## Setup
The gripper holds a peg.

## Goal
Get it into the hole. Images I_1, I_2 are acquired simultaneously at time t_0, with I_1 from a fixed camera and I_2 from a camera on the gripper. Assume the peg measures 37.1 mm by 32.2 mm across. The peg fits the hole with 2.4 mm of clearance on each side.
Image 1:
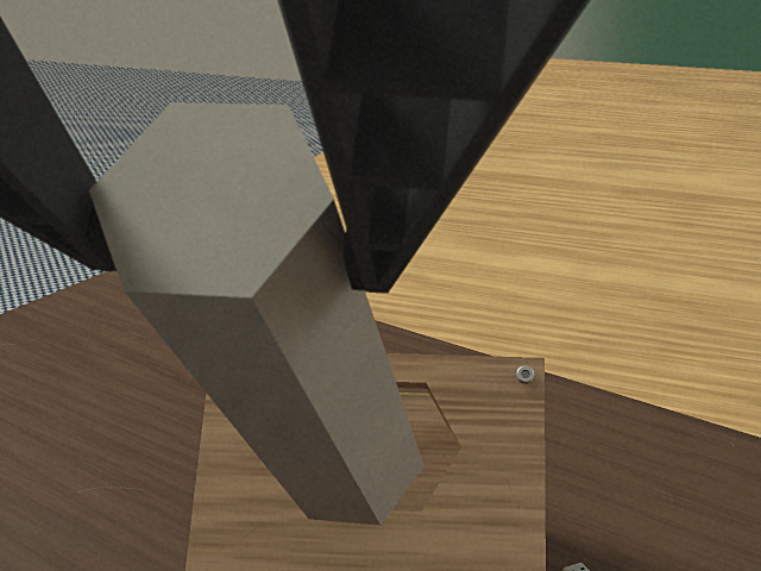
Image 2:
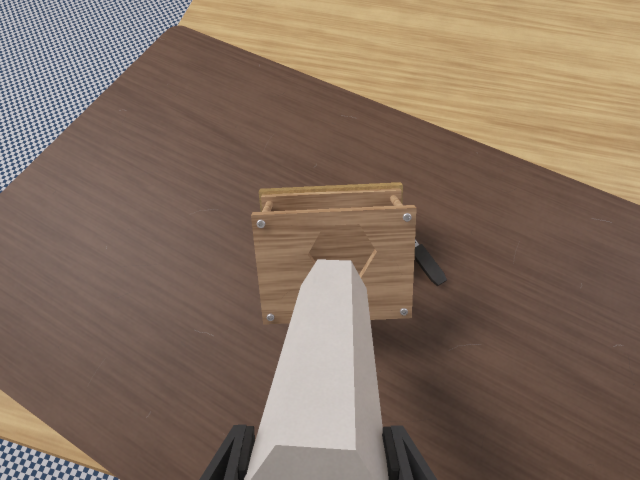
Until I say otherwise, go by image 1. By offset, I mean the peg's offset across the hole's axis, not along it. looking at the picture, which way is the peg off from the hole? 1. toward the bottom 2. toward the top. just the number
1
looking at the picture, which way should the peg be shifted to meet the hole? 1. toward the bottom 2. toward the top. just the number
2
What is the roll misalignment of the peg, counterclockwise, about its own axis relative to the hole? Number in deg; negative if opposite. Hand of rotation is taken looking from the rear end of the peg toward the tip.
-3
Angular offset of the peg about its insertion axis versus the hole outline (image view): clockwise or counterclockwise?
clockwise
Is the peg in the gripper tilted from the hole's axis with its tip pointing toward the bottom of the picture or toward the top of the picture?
Down
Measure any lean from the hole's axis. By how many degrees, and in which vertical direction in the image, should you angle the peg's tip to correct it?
5° up
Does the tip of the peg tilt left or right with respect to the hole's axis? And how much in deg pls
Right, 4°
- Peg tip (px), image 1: (352, 460)
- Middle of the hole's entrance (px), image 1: (386, 444)
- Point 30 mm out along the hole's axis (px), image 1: (378, 417)
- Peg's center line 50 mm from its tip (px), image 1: (316, 392)
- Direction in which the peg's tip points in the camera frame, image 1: [0.13, 0.44, 0.89]
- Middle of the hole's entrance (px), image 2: (342, 253)
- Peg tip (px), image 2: (333, 286)
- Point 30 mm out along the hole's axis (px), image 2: (345, 274)
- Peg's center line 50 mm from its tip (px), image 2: (329, 331)
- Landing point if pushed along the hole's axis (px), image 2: (332, 268)
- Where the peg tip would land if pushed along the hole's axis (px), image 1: (360, 478)
